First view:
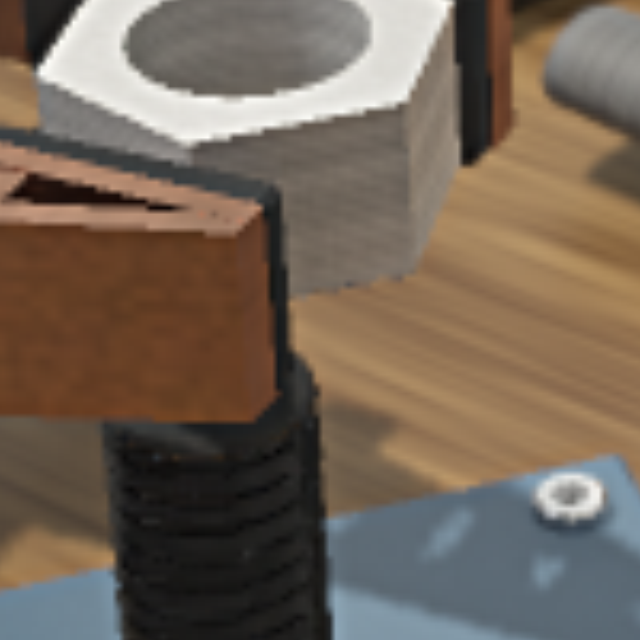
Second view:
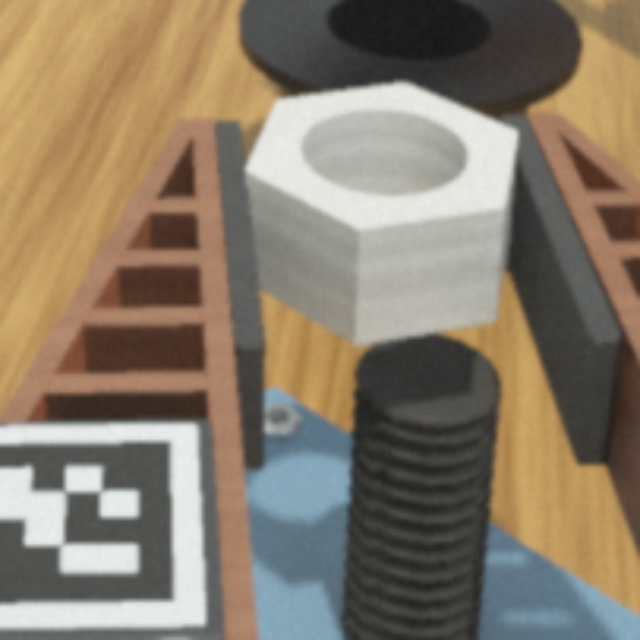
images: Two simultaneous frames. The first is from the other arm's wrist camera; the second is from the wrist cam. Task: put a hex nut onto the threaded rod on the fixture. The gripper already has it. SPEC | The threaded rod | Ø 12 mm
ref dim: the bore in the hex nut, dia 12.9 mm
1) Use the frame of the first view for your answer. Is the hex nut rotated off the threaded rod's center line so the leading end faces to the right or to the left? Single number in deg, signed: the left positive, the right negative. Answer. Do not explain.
0
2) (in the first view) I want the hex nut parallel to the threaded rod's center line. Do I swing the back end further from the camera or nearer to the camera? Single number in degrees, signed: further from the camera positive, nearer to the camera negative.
-1
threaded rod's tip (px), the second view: (428,372)
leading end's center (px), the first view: (260,206)
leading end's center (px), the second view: (379,263)
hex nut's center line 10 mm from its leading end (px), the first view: (248,40)
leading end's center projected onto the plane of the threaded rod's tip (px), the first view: (270,350)
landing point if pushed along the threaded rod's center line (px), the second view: (373,360)
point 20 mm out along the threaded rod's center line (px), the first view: (181,60)
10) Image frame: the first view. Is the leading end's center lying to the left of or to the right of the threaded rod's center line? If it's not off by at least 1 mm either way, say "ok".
right
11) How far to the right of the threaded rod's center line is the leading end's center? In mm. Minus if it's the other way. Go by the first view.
3.5
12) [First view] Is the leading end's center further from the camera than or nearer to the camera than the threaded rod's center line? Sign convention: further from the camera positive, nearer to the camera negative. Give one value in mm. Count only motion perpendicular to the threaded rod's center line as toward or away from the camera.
2.7
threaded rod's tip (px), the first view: (207,385)
